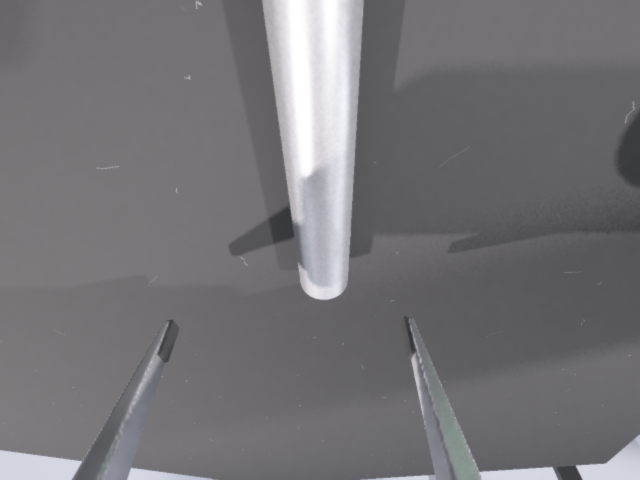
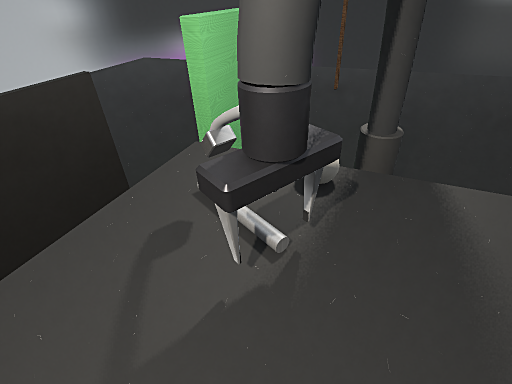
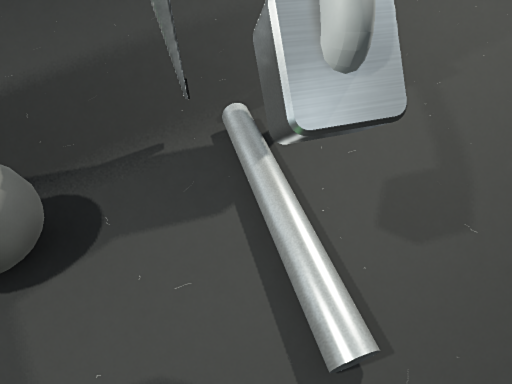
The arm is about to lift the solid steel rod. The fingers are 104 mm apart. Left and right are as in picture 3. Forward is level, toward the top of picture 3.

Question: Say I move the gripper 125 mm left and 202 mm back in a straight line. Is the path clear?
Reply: No.
